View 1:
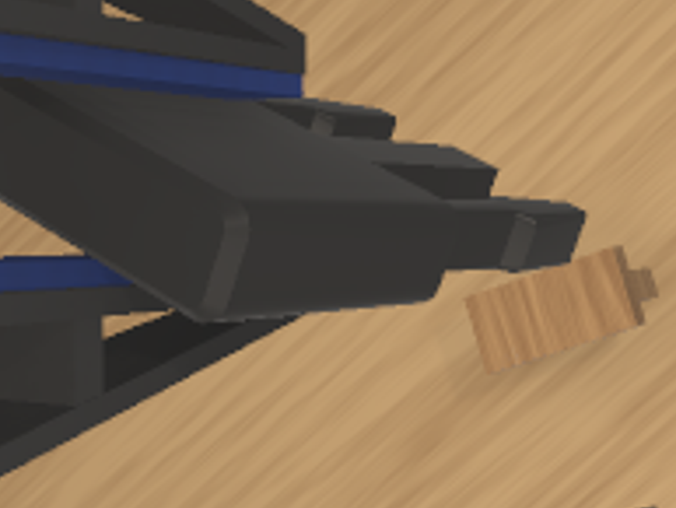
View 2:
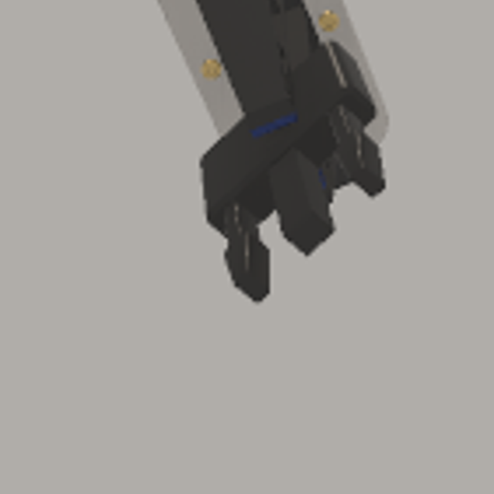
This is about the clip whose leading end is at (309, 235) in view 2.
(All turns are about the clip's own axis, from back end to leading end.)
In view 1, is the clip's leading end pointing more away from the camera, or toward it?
Away
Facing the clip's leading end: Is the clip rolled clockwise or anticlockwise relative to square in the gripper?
Anticlockwise
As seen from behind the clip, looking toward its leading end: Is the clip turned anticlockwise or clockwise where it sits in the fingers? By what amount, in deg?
23° clockwise
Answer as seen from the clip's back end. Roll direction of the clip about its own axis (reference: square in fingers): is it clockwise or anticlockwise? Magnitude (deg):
23° clockwise
